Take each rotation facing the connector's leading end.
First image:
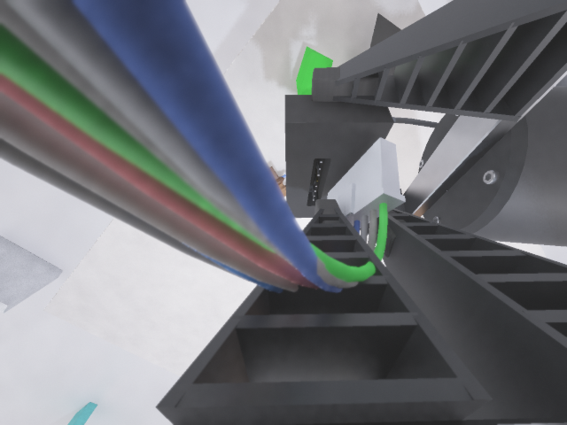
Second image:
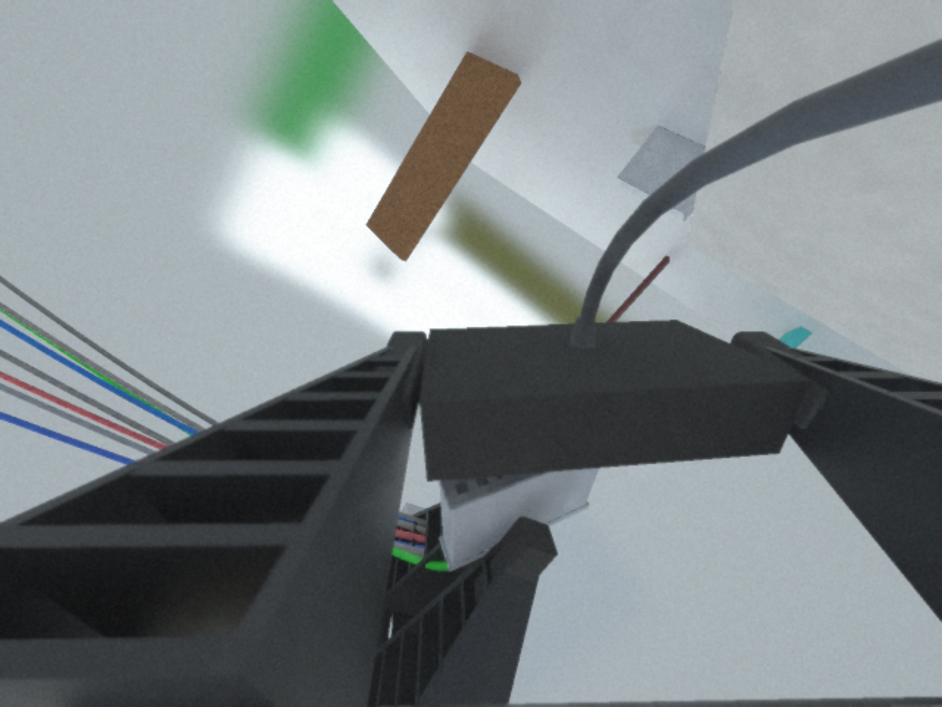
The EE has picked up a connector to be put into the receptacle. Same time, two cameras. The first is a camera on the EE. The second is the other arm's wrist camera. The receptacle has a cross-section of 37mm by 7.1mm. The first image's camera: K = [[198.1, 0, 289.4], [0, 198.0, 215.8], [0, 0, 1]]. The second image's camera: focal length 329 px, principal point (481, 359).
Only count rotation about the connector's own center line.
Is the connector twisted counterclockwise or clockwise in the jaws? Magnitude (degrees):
18.1° counterclockwise
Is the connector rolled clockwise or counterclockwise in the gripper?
counterclockwise
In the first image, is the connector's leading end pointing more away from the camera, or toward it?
away
